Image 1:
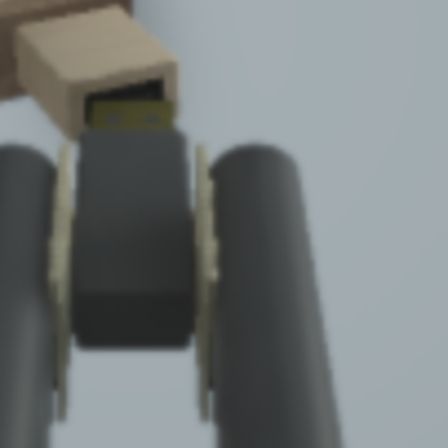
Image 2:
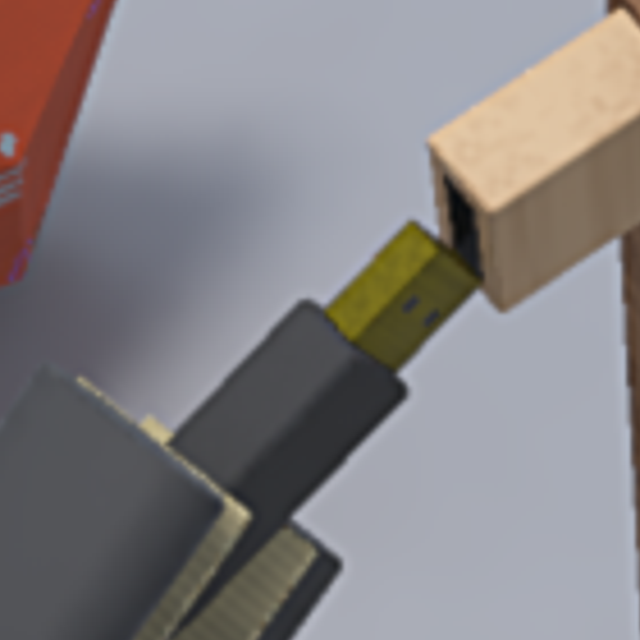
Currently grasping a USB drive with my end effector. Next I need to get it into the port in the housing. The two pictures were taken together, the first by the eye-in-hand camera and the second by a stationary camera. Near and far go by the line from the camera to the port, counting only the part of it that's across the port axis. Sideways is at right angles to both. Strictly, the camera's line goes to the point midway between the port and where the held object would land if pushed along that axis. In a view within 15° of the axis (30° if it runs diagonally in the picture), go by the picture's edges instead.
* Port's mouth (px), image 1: (125, 101)
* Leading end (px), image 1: (133, 114)
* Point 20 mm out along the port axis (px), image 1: (184, 161)
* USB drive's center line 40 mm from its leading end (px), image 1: (133, 277)
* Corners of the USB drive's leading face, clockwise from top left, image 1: (91, 100), (175, 100), (174, 127), (91, 127)
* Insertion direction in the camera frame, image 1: [-0.40, -0.35, 0.85]
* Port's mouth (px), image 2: (464, 229)
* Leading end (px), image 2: (448, 250)
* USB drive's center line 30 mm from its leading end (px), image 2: (228, 481)
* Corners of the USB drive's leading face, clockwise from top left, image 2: (410, 216), (456, 250), (486, 283), (440, 249)
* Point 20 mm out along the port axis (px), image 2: (291, 345)
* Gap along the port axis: 2.5 mm
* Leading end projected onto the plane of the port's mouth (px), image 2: (470, 235)
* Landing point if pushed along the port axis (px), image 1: (126, 107)

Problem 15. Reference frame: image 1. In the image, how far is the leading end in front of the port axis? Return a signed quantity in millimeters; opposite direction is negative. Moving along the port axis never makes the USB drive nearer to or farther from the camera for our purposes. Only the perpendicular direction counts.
-0.9

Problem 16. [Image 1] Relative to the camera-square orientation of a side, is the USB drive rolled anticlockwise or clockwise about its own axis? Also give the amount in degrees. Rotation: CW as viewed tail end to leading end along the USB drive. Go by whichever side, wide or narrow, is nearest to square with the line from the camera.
0°

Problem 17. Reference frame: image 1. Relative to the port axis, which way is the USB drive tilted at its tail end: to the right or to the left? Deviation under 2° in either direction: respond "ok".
Left

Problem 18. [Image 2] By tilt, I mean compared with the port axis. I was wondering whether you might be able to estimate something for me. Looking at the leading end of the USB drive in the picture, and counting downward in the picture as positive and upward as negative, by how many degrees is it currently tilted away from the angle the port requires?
-12°

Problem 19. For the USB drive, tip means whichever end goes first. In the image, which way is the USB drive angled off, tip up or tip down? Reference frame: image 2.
Tip up

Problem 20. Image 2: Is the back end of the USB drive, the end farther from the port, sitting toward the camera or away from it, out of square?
Away from it
